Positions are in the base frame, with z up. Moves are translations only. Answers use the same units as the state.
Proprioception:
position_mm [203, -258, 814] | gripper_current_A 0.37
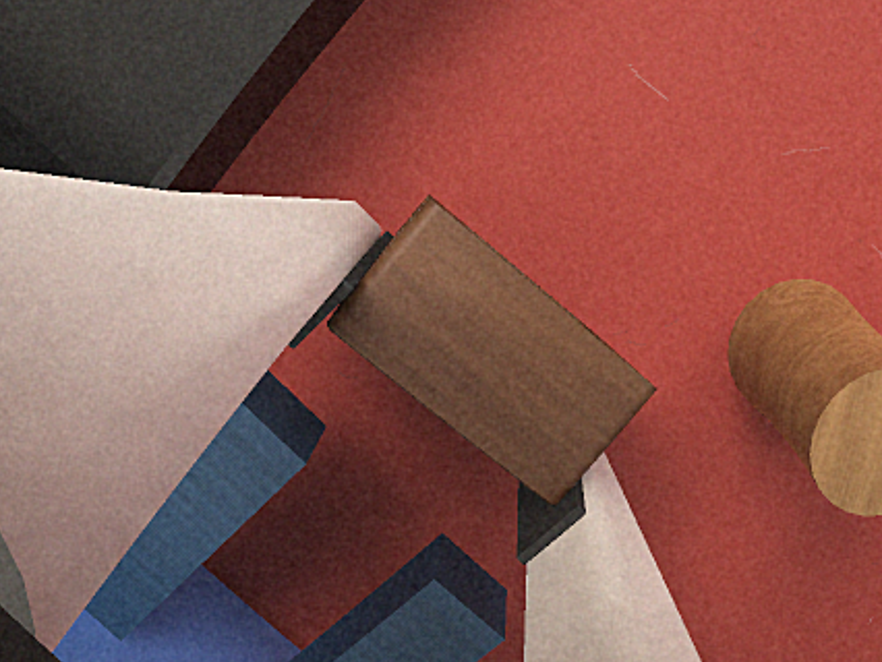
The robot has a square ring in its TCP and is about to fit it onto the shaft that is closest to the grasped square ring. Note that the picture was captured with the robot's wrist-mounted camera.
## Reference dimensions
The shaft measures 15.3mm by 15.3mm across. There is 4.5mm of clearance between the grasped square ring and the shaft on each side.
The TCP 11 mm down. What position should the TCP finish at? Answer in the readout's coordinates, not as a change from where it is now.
[203, -258, 803]
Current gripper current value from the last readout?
0.37 A
